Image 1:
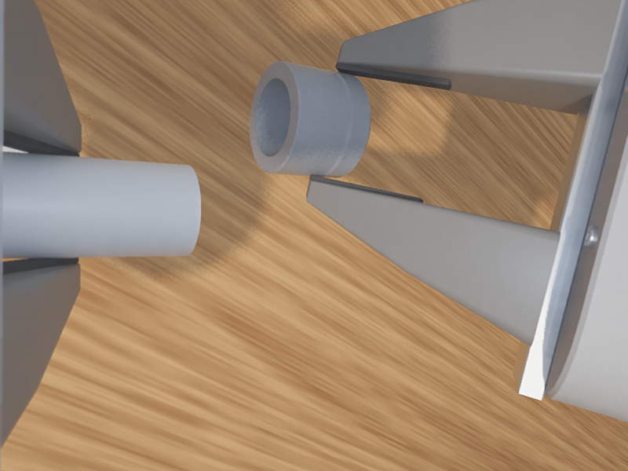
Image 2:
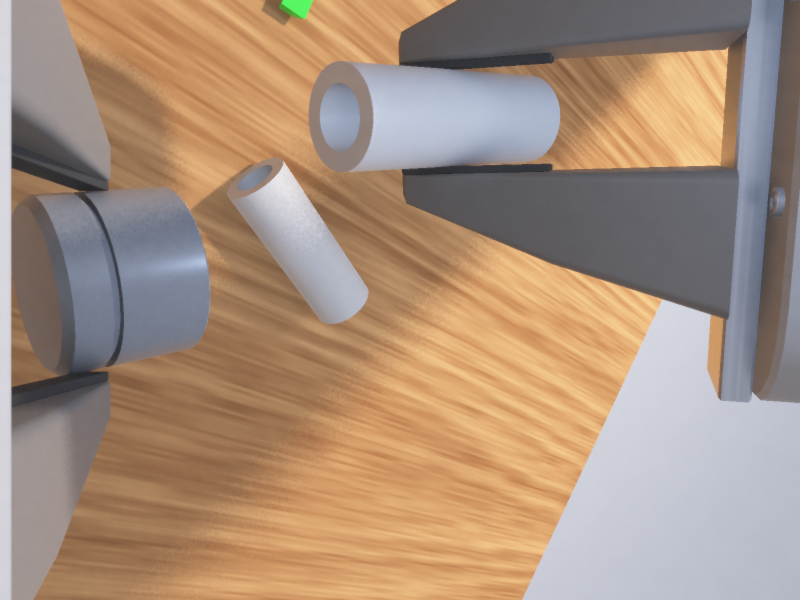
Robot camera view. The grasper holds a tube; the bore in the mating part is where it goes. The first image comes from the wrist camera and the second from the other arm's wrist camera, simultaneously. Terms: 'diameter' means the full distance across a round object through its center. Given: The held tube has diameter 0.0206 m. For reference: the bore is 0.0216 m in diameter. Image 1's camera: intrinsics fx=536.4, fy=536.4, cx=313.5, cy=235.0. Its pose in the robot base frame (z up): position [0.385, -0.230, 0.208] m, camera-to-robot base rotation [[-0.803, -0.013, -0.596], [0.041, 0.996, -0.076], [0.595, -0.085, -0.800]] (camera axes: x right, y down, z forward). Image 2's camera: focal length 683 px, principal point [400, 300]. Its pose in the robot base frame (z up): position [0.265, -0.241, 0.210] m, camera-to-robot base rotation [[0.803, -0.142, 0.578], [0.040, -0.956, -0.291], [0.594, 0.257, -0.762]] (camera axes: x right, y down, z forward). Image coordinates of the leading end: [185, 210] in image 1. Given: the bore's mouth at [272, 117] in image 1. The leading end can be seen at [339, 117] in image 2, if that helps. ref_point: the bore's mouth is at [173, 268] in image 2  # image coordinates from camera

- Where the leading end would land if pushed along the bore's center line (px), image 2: [195, 116]
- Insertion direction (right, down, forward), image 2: [-0.75, 0.16, -0.65]
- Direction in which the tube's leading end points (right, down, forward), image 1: [0.85, 0.00, 0.52]
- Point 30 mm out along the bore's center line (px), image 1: [164, 103]
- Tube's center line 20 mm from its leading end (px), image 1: [91, 207]
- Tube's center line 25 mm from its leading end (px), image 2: [432, 118]
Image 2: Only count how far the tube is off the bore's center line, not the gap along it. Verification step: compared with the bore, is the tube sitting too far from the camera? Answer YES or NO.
NO
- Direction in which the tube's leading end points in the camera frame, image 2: [-0.75, 0.16, -0.65]
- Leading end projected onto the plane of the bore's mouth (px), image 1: [297, 213]
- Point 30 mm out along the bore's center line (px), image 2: [305, 250]
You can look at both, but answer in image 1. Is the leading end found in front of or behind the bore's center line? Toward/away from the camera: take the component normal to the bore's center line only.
In front
